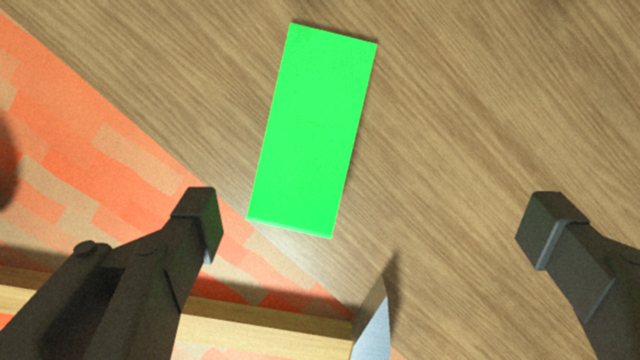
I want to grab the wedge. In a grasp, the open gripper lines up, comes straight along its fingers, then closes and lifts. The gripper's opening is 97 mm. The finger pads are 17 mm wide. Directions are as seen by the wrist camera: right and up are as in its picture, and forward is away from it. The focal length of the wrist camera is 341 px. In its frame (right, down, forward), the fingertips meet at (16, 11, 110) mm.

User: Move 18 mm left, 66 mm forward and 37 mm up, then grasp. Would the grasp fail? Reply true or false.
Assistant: false

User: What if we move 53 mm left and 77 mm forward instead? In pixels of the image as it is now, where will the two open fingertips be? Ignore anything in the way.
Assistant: (164, 198) and (340, 201)

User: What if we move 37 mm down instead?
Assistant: (220, 323) and (521, 330)

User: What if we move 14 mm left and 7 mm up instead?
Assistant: (178, 190) and (478, 194)

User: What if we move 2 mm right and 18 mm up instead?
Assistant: (225, 156) and (527, 159)

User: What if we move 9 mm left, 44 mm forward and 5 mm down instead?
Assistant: (229, 212) and (443, 216)

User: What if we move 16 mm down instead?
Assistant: (220, 260) and (521, 266)

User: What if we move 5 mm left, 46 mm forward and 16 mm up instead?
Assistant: (238, 167) and (451, 169)
